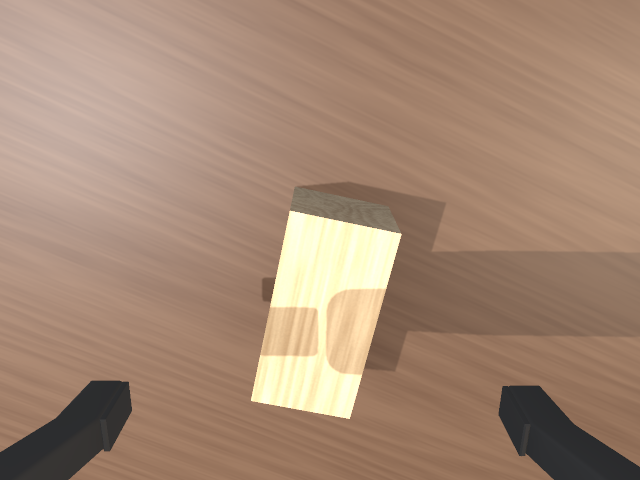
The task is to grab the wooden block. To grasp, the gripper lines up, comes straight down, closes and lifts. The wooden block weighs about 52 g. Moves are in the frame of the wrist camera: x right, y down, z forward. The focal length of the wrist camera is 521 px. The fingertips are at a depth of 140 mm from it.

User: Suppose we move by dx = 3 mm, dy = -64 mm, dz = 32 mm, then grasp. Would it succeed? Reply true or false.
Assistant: false
